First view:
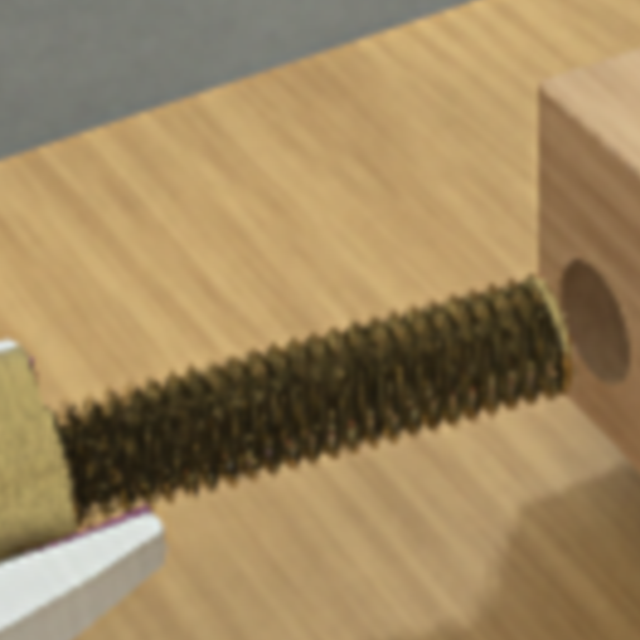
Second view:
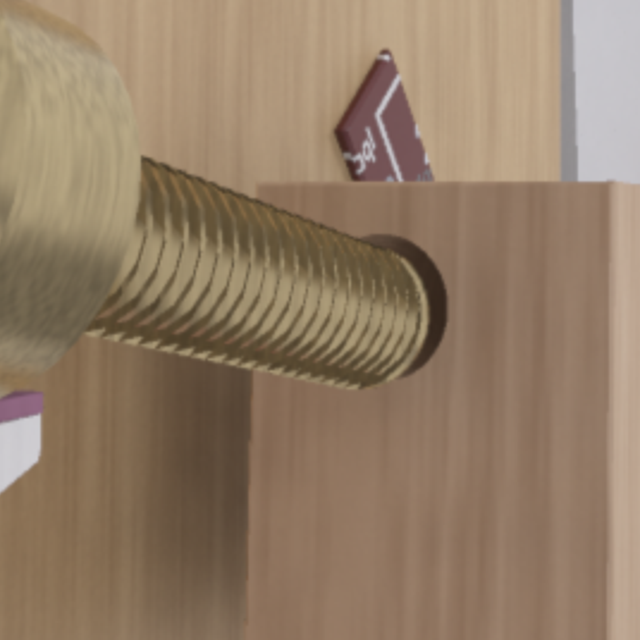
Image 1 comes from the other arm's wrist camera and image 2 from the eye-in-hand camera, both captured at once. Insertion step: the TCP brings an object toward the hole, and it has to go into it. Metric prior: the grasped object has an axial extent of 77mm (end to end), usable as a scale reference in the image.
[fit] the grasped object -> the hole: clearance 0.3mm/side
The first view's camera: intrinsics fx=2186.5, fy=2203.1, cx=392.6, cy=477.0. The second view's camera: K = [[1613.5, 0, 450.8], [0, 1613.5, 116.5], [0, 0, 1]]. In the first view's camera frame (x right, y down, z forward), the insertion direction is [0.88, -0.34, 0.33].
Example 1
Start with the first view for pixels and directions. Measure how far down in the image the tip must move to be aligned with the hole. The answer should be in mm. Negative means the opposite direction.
0.6
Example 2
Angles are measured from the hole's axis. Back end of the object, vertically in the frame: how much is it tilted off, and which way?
5.2°, up
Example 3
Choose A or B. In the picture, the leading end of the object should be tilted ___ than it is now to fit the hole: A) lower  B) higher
B
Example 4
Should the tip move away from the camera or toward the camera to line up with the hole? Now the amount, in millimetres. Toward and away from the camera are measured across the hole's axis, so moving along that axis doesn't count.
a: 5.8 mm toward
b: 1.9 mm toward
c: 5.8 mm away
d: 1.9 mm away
d
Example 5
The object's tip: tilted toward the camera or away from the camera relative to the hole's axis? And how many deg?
8.2 degrees toward
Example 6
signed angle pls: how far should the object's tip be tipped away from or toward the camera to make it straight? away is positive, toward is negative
+8.2°
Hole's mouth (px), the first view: (594, 322)
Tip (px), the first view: (551, 334)
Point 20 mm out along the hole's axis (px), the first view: (456, 375)
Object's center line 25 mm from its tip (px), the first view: (360, 386)
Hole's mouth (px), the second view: (380, 307)
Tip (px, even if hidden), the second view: (366, 318)
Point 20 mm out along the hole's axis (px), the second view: (293, 312)
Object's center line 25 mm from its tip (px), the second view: (243, 282)
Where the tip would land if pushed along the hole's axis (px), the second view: (394, 316)
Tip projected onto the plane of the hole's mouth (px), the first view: (599, 316)
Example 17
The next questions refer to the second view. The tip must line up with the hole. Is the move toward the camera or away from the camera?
Away
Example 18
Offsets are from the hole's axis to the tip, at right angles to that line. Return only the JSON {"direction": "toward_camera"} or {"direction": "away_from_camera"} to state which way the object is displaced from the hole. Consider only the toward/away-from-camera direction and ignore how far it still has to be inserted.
{"direction": "toward_camera"}
